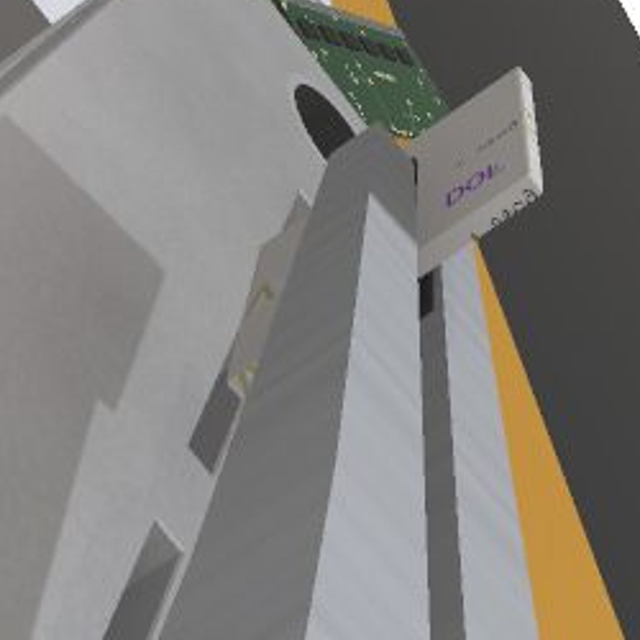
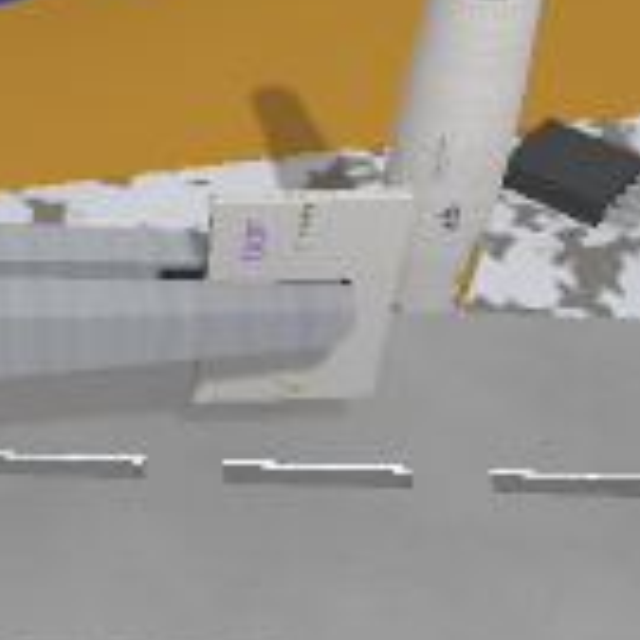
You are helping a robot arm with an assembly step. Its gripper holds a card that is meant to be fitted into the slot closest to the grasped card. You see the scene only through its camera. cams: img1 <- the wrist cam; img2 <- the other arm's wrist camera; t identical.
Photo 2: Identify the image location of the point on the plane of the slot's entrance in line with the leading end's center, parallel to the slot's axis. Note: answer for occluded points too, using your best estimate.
(274, 441)
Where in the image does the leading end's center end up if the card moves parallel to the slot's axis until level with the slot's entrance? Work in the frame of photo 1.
(177, 368)
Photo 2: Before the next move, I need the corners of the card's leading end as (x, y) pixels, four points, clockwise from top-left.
(192, 392), (368, 386), (371, 397), (194, 403)
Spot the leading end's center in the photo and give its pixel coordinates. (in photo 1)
(250, 318)
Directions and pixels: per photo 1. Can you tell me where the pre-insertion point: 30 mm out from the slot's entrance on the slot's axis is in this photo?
(479, 219)
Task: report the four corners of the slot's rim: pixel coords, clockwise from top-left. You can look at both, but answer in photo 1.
(244, 318), (264, 343), (212, 475), (189, 445)
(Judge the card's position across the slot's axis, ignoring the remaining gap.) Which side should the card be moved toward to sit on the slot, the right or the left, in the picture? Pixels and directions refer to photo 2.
right
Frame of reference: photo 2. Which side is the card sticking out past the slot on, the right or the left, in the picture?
left
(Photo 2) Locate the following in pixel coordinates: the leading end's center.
(282, 395)
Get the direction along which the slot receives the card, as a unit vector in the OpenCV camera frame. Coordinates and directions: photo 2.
[-0.03, 0.63, 0.77]
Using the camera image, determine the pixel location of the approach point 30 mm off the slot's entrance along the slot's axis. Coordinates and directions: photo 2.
(351, 300)
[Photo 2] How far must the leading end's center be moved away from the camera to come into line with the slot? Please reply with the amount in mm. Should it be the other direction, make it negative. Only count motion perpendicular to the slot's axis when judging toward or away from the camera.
-5.1
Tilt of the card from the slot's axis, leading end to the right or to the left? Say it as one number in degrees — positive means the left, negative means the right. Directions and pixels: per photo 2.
0.0
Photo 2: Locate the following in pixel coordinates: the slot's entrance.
(317, 475)
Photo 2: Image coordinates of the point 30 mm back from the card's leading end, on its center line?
(311, 207)
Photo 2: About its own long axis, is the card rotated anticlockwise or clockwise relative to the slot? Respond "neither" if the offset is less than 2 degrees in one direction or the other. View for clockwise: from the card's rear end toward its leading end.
anticlockwise
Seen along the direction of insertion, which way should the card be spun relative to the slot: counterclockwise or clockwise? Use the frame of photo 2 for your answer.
It should be spun clockwise.
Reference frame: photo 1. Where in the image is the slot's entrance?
(230, 390)
